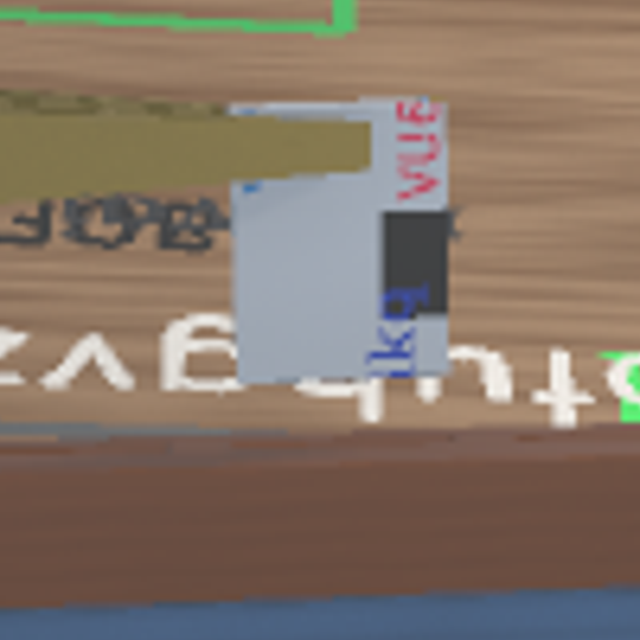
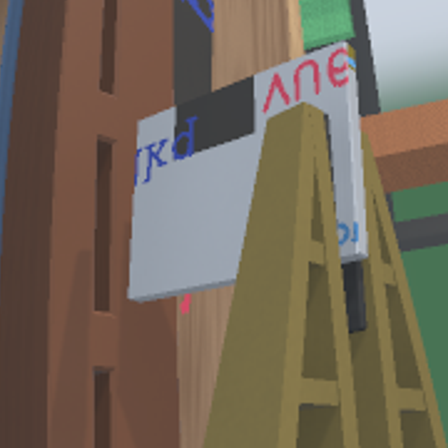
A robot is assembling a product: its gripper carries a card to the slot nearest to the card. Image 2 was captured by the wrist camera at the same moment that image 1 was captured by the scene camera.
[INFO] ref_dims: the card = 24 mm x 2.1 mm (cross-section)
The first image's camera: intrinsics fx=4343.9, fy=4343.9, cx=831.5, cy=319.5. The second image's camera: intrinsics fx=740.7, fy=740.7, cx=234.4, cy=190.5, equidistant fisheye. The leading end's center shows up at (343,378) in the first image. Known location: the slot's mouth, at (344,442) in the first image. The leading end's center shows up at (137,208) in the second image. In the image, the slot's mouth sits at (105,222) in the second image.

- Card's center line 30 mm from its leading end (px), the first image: (337,120)
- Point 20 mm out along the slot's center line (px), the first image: (344,268)
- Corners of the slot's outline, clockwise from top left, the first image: (236,443), (449,437), (452,441), (238,447)
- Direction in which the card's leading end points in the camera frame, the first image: [-0.01, 0.96, 0.28]
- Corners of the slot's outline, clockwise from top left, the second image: (100,138), (114,142), (112,312), (96,309)
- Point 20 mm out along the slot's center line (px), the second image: (203,178)
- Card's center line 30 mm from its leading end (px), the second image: (340,147)
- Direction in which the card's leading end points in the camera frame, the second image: [-0.78, 0.23, 0.59]
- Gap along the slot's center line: 7.4 mm
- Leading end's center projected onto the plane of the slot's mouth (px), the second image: (105,223)
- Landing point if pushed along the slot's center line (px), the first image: (343,442)

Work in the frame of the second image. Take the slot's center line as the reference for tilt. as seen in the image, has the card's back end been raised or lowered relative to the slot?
it's been lowered.

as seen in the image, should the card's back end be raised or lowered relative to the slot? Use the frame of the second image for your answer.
it should be raised.

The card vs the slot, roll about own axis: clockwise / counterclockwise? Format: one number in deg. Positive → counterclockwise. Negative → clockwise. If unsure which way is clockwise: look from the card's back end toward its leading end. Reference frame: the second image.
-2.2

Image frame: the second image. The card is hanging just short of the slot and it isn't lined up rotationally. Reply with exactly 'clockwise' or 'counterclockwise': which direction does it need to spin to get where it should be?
counterclockwise

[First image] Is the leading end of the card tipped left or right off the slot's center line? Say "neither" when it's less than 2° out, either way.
neither
